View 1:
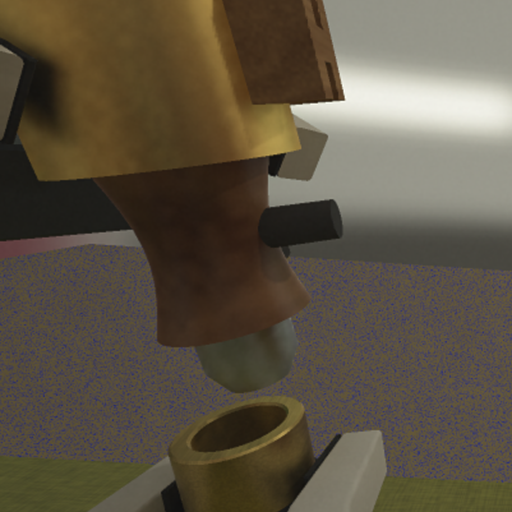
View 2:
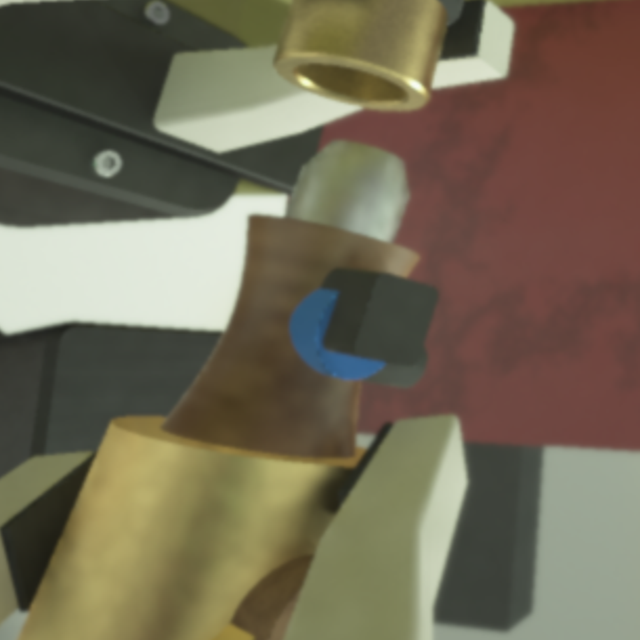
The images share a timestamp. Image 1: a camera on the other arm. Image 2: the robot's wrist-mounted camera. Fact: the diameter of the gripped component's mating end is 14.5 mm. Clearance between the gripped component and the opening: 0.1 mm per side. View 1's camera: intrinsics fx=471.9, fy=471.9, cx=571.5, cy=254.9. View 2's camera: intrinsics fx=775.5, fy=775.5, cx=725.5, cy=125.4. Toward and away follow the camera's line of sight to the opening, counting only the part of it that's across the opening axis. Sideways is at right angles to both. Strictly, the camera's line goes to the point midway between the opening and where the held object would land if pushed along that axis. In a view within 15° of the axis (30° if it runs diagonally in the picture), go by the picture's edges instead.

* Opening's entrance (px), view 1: [240, 424]
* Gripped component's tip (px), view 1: [260, 376]
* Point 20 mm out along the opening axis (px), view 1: [215, 324]
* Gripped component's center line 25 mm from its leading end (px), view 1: [216, 248]
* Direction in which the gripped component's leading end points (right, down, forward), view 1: [0.09, 0.94, 0.32]
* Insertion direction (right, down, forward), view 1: [0.04, 0.97, 0.24]
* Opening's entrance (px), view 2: [352, 85]
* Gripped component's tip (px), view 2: [367, 153]
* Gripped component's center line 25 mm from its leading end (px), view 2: [304, 326]
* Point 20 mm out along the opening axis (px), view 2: [315, 221]
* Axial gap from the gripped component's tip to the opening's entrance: 9 mm
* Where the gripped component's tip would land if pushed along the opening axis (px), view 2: [382, 97]
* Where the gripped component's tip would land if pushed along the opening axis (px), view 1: [270, 418]

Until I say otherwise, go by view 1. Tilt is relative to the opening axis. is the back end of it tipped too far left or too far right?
left

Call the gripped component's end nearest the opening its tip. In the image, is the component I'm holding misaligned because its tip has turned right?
Yes

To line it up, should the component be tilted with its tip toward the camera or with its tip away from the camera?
Tilt it 2° with its tip toward the camera.

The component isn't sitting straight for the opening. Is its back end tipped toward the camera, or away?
Toward

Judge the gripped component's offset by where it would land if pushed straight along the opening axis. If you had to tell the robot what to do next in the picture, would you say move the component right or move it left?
I'd say move it left.

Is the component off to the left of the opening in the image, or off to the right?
It's off to the right.

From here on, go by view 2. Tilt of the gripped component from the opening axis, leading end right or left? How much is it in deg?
5° right

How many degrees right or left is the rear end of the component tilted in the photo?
5° left.
